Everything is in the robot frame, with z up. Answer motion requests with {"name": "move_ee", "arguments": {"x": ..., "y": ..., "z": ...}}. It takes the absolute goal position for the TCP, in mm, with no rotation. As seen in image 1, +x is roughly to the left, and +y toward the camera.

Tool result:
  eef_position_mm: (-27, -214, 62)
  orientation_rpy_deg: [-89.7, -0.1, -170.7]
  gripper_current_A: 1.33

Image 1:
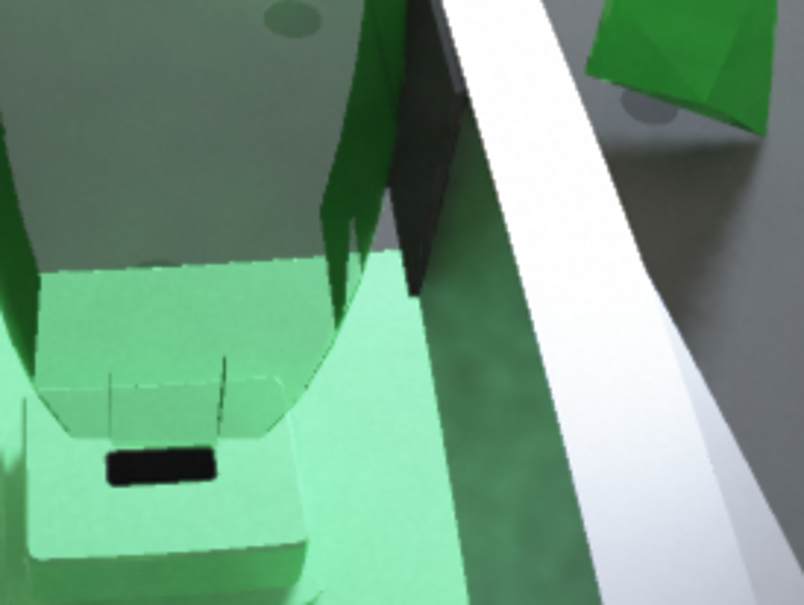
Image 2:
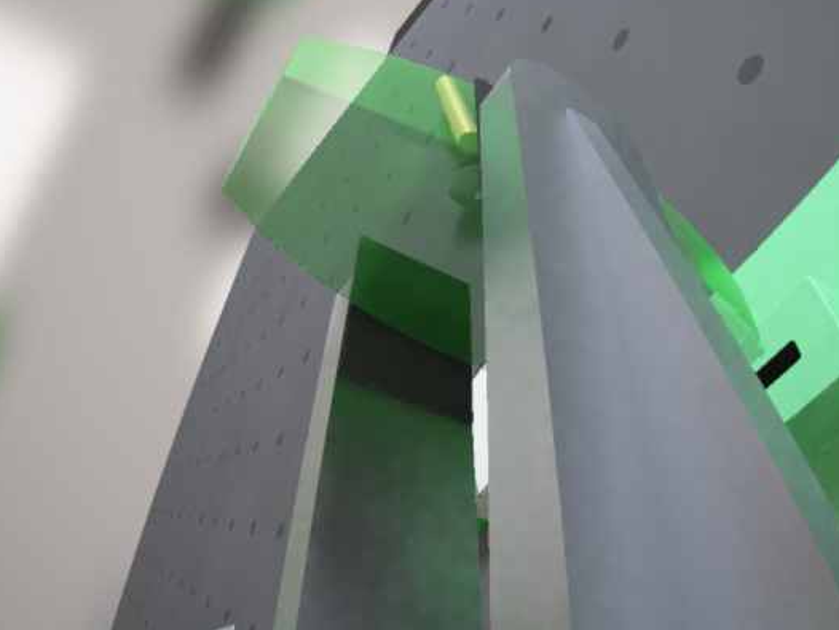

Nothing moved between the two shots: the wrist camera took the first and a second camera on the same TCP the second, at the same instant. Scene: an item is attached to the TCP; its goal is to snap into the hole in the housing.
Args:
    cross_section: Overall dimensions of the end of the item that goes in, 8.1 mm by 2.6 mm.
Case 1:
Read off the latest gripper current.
1.33 A
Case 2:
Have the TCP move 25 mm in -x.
{"name": "move_ee", "arguments": {"x": -52, "y": -214, "z": 62}}
